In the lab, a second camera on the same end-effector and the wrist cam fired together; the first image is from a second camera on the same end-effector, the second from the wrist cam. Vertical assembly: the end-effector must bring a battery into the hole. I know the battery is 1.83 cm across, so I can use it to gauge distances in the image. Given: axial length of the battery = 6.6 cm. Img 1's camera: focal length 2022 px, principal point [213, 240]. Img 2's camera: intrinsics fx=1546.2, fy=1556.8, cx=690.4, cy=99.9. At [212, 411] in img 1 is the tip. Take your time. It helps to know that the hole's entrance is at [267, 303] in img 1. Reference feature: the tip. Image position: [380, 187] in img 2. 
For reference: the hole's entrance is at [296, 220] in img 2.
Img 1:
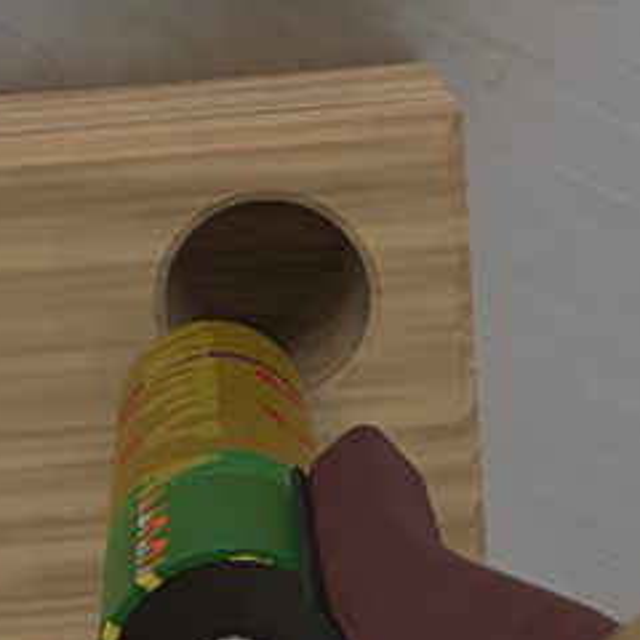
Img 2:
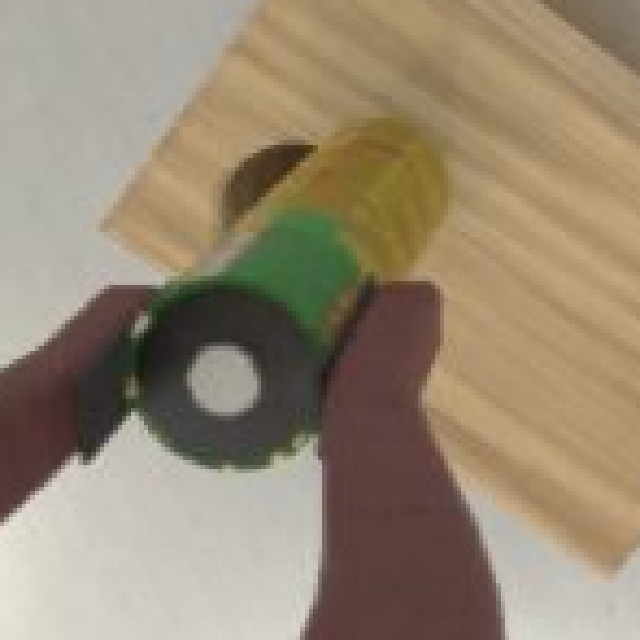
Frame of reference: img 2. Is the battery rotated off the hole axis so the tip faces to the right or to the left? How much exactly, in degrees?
Right, 1.9°
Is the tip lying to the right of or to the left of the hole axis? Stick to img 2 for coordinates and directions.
Right
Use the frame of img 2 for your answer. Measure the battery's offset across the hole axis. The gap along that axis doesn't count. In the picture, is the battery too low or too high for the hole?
It's too high in the picture.
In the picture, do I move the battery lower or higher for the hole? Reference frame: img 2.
Move it lower in the picture.
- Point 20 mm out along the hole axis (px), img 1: [273, 358]
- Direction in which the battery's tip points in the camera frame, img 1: [-0.02, -0.19, 0.98]
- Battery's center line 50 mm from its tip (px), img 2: [274, 318]
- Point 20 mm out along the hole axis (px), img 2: [257, 267]
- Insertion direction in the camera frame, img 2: [-0.02, -0.20, 0.98]
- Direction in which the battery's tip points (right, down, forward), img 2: [0.01, -0.20, 0.98]
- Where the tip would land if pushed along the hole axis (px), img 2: [381, 186]
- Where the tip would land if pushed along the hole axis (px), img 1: [212, 410]
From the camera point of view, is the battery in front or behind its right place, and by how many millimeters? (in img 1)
Behind, 11 mm
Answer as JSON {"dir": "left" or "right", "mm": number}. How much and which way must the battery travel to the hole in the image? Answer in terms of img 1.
{"dir": "right", "mm": 6}
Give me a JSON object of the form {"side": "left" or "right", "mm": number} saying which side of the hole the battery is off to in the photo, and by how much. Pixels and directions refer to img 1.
{"side": "left", "mm": 6}
